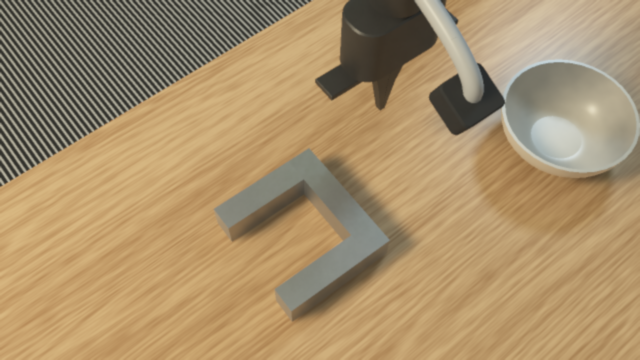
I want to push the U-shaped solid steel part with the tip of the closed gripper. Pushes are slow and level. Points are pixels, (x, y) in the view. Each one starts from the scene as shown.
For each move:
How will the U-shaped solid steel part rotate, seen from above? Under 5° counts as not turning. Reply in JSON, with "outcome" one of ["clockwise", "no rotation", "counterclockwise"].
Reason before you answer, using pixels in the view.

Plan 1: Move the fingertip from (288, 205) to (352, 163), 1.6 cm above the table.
Center of mass: (310, 225)
Looking along the push, its line passes 2.8 cm left of the center of mass.
Pushing on the left turns it clockwise.
Answer: {"outcome": "clockwise"}

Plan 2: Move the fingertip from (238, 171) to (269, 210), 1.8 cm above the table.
Center of mass: (310, 225)
Looking along the push, its line passes 2.2 cm right of the center of mass.
Pushing on the right turns it counterclockwise.
Answer: {"outcome": "counterclockwise"}
